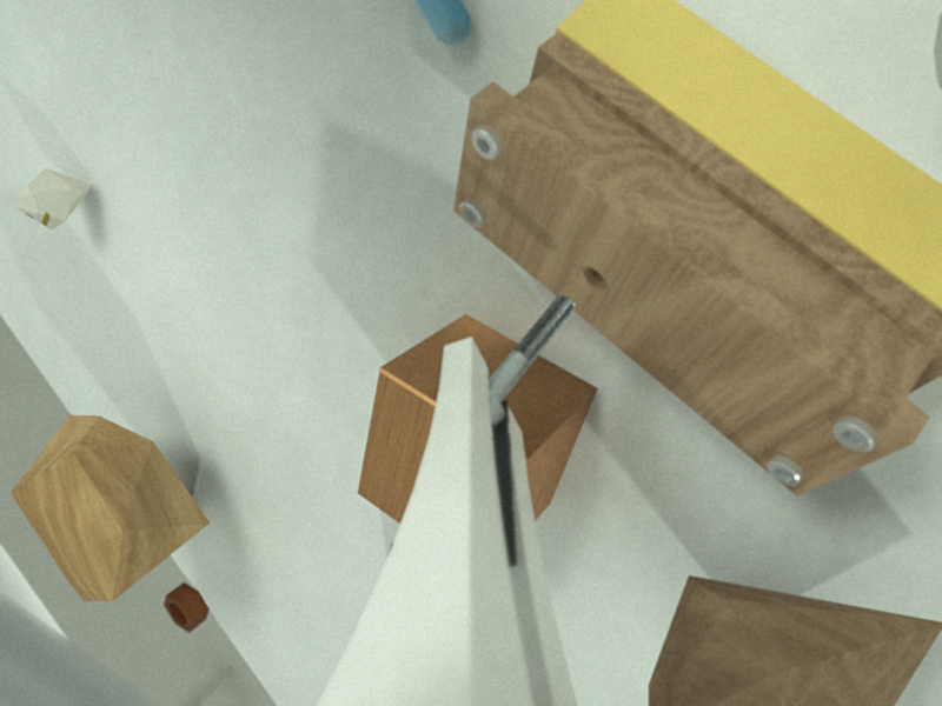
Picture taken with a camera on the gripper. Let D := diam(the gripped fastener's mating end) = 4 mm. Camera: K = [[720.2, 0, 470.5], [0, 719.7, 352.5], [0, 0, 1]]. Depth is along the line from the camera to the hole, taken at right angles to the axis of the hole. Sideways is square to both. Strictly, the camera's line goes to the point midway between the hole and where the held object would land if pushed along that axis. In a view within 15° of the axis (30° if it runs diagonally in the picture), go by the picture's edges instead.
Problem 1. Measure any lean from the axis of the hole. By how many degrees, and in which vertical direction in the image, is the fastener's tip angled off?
5° up

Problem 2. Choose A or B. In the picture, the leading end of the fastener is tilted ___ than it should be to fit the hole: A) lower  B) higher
B

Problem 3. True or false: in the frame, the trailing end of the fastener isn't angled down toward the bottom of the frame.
False

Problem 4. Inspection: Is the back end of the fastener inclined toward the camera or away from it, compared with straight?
The back end is inclined 5° toward the camera.

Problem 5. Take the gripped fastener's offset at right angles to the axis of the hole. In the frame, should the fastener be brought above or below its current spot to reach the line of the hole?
Below

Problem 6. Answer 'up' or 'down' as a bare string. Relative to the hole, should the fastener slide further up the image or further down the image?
down

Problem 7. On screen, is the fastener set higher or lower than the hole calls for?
higher
